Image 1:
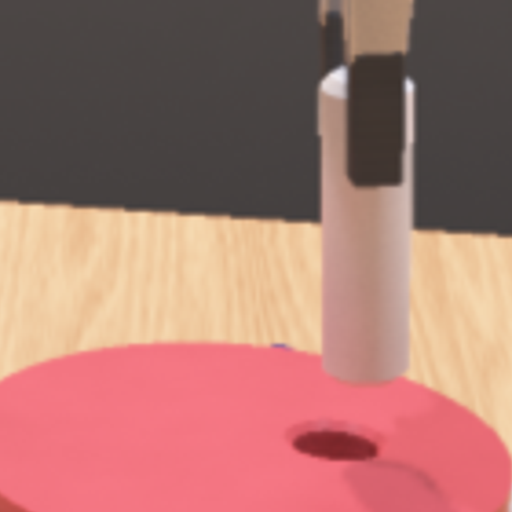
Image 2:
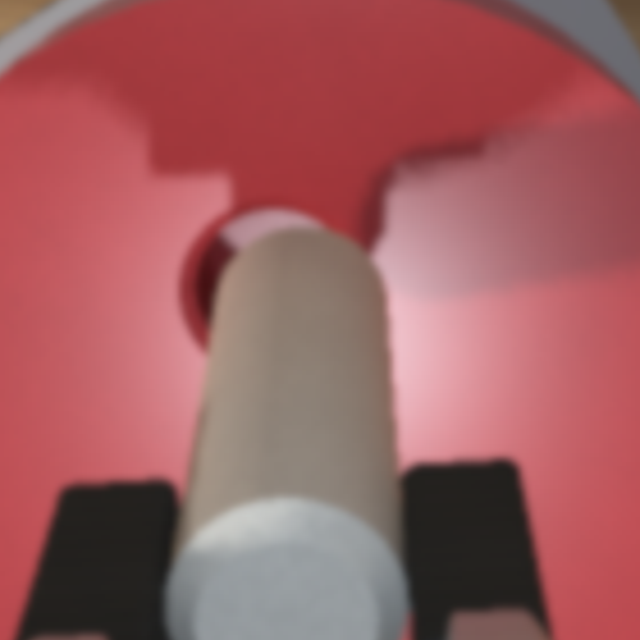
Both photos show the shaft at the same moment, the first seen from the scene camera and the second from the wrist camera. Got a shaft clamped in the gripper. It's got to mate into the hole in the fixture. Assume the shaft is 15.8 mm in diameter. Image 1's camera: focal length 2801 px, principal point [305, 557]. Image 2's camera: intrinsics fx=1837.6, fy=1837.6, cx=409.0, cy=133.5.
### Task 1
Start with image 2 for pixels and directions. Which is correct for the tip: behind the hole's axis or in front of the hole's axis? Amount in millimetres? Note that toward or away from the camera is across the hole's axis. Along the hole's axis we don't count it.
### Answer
In front, 4 mm
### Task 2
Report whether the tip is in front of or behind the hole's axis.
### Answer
In front
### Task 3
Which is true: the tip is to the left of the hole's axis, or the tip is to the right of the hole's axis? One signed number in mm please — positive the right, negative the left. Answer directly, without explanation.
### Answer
3
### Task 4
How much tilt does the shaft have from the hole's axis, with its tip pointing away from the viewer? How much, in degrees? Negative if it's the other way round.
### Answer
-5.1
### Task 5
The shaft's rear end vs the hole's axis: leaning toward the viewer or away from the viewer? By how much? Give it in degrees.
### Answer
Away, 5.1 degrees
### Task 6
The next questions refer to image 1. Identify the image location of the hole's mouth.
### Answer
[336, 440]
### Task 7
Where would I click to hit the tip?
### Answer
[365, 375]
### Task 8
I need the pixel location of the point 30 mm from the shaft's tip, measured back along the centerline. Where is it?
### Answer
[366, 217]
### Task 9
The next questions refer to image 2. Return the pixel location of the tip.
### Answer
[303, 298]
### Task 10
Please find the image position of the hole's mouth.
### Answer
[273, 291]
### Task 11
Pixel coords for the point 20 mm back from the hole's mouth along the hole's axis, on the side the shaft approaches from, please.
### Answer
[264, 355]
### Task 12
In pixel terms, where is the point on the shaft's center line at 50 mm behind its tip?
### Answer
[288, 578]
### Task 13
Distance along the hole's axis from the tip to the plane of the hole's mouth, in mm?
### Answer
14 mm
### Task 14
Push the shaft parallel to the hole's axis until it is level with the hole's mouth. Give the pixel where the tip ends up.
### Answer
[307, 257]
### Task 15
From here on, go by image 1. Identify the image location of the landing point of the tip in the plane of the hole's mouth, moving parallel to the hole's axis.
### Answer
[357, 448]
